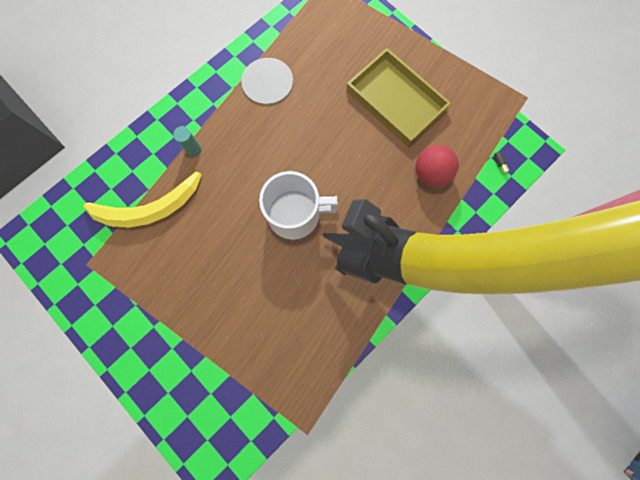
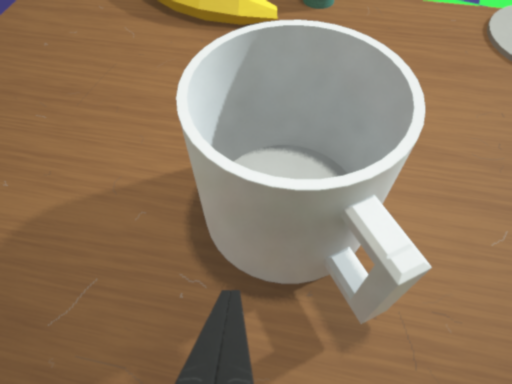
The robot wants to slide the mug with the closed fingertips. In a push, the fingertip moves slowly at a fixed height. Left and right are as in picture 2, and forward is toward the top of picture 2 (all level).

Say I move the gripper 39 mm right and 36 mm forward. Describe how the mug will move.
It slides, and turns counterclockwise by about 20° (seen from above).

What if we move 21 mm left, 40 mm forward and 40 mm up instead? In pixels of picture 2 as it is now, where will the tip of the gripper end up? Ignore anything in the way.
(154, 122)

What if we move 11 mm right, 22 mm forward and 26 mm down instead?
(263, 265)

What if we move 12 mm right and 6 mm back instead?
(268, 321)

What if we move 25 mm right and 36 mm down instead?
(298, 327)

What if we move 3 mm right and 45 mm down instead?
(246, 332)

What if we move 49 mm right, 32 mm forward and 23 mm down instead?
(353, 242)

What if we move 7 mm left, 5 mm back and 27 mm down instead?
(216, 335)
